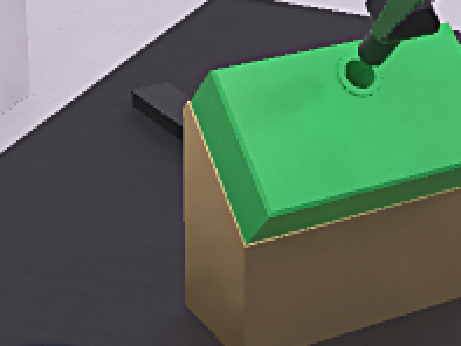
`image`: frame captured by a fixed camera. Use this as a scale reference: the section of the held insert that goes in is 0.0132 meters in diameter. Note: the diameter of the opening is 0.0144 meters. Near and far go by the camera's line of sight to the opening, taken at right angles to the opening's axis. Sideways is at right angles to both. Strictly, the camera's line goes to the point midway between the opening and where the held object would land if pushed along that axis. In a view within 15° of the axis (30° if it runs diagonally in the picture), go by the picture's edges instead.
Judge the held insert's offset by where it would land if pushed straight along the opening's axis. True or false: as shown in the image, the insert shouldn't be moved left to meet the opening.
True
